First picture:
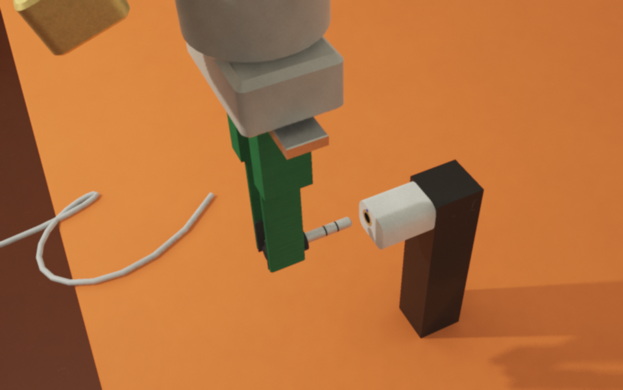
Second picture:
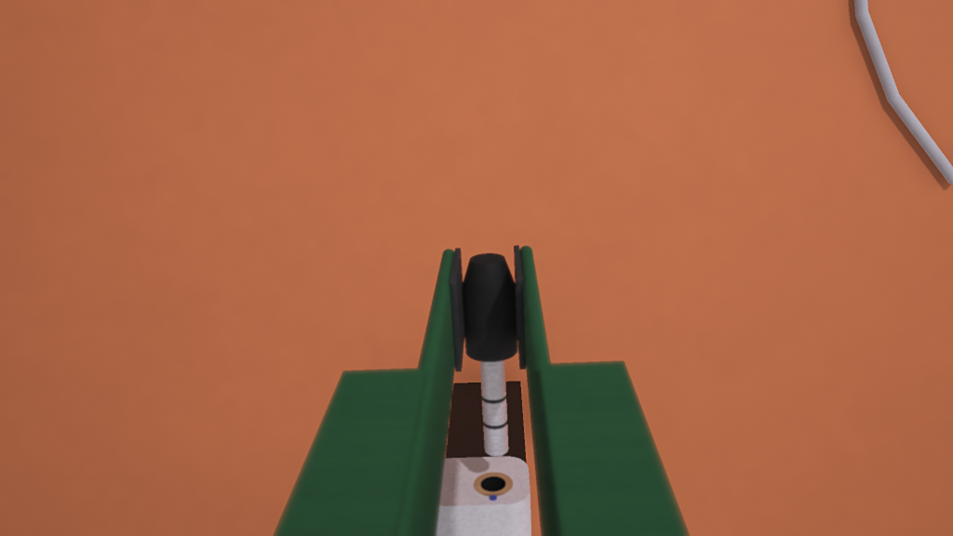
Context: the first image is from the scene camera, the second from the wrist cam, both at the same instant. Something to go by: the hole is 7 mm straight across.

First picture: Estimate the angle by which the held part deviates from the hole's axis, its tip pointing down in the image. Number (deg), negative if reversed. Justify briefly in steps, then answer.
Tip at (350, 221)
50 mm back along its center line: (272, 251)
If it were straight, that would be at (272, 251)
The difference has a component of 0.0 px down in the image
At about 1.76 px/mm, that's 0.0 / 1.76 = 0.0 mm
Its tail end leans asin(0.0 / 50) = 0° that way
=> 0

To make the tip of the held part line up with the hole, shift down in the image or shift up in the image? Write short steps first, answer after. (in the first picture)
Tip at (350, 221), hole at (367, 217)
Gap along the axis ≈ 10.7 mm
Pushed straight in, it lands at (366, 215)
Its miss has a component of 2.9 px up in the image
Scale that way ≈ 1.69 px/mm
Offset = 2.9 / 1.69 = 1.7 mm
=> Down

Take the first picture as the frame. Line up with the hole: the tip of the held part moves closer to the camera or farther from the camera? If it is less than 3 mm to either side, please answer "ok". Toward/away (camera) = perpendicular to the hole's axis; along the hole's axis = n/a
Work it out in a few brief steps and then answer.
The first picture: tip at (350, 221), hole at (367, 217)
The second picture: tip at (496, 452), hole at (493, 484)
Let g be the gap along the axis, d the offset away from the first picture's camera, and s the offset downward in the first picture
s ≈ -1.7 mm
In the first picture it looks 10.1 mm out along the axis: 0.94 g + 0.34 d = 10.1
In the second picture it looks 1.4 mm across the axis (right is positive): 0.66 d - 0.75 s = 1.4
Solving: g = 10.7 mm, d = 0.2 mm
=> ok
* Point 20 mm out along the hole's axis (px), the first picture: (337, 229)
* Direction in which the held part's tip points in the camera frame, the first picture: [0.90, -0.33, 0.28]
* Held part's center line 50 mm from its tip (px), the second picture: (488, 276)
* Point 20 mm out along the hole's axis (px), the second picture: (489, 419)
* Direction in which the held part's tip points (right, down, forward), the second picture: [0.05, 0.94, 0.33]
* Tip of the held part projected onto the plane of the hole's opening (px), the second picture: (498, 486)

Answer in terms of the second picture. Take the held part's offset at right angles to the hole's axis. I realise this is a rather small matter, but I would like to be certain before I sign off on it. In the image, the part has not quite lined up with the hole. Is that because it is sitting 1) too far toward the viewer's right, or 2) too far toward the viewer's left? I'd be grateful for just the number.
1
